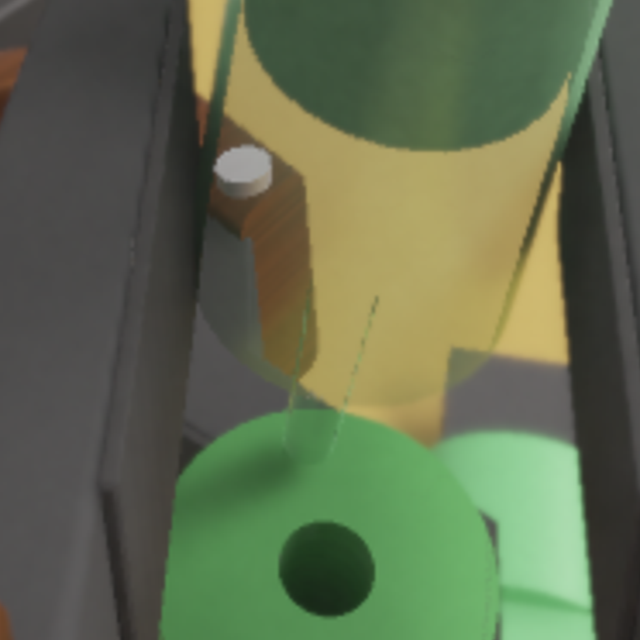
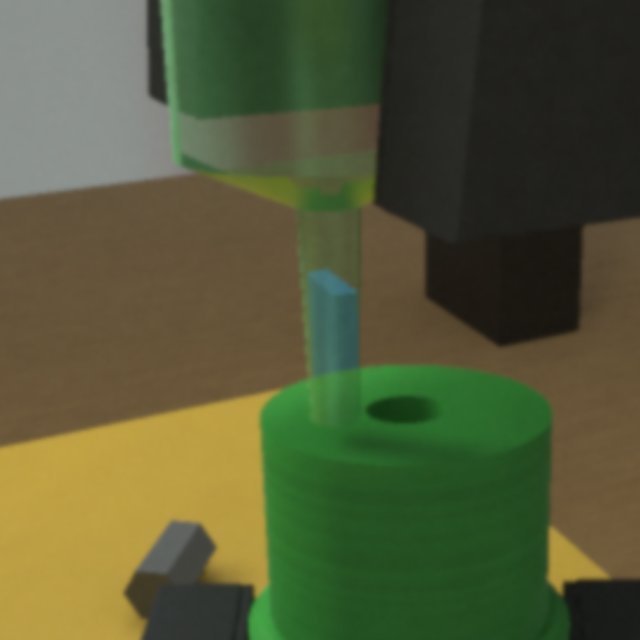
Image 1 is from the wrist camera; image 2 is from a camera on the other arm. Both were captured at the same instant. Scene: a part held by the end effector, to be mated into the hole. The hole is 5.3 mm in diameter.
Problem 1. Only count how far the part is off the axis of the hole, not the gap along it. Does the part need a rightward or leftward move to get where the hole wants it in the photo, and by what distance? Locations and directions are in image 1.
Rightward, 2.7 mm
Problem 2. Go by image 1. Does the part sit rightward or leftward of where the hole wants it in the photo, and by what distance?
Leftward, 2.7 mm
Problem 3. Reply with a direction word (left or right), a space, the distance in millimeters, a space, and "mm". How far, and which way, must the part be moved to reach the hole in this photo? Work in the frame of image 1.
right 2.7 mm
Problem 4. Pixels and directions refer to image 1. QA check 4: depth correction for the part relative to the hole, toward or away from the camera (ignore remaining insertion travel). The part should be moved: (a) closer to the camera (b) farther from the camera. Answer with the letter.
a
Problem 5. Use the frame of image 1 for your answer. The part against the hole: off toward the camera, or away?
away
